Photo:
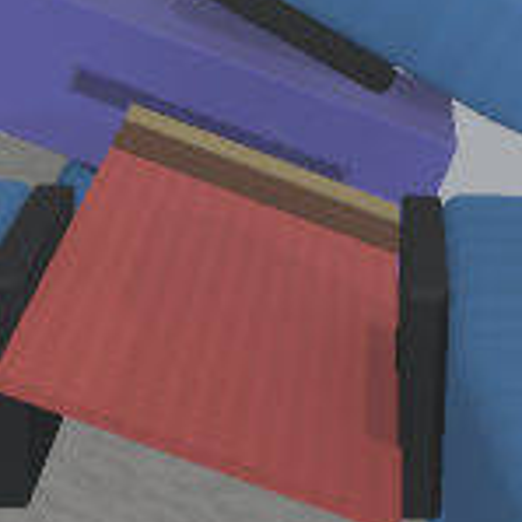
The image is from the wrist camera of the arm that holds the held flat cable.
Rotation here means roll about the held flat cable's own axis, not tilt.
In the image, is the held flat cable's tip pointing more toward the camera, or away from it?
away

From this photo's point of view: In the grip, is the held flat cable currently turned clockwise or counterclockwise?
clockwise

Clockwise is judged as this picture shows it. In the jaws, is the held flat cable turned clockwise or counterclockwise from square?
clockwise
